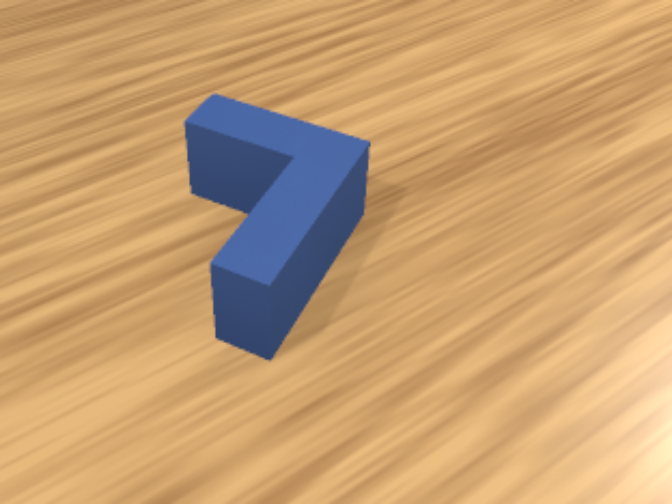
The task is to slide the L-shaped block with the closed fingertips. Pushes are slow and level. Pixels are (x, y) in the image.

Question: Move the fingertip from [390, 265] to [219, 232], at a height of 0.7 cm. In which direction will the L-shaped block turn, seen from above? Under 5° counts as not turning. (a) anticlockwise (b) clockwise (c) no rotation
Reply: b
